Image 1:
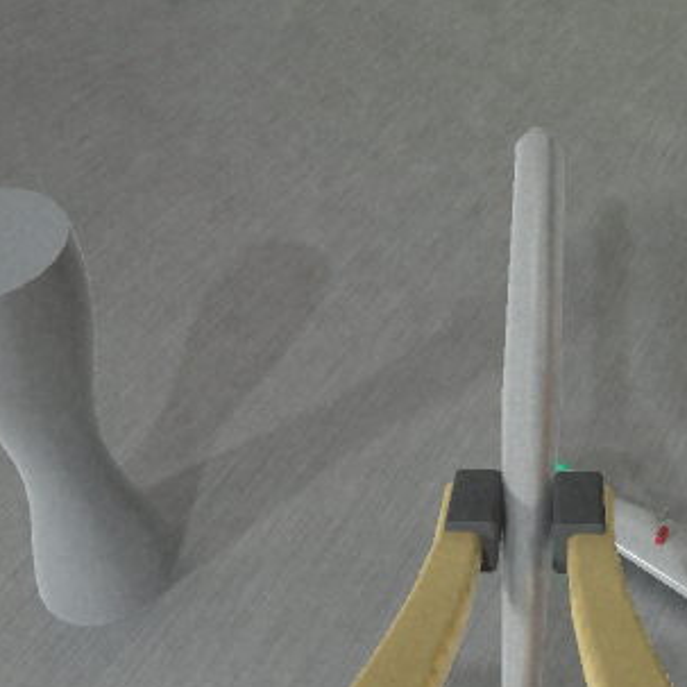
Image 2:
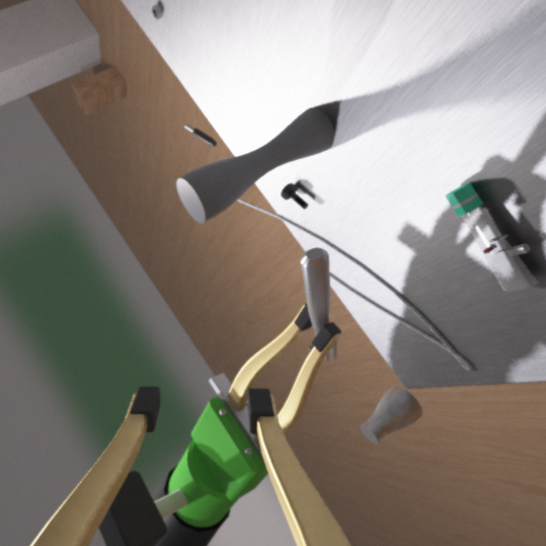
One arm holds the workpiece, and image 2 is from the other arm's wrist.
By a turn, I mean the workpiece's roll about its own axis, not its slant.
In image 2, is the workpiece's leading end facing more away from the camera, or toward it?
toward

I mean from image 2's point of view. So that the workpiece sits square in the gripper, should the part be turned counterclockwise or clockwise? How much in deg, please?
counterclockwise, 22°

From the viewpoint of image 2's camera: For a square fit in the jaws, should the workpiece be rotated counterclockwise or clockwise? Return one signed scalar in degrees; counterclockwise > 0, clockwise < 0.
22
